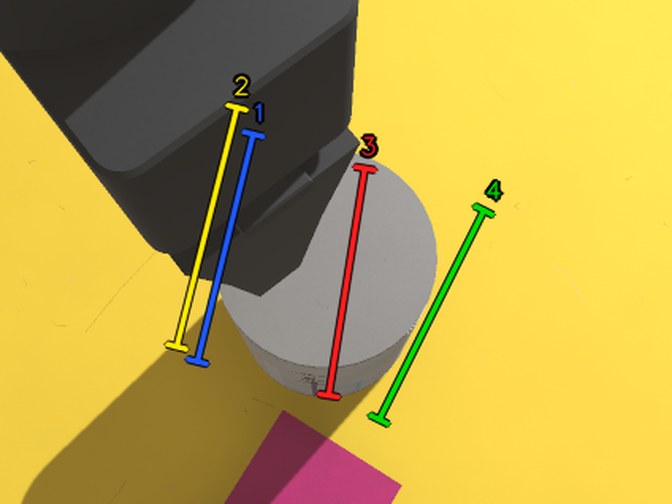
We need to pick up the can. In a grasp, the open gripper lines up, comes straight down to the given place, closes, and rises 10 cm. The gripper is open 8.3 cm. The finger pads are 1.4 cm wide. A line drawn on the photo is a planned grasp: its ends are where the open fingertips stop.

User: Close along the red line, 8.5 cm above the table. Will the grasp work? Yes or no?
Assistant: Yes
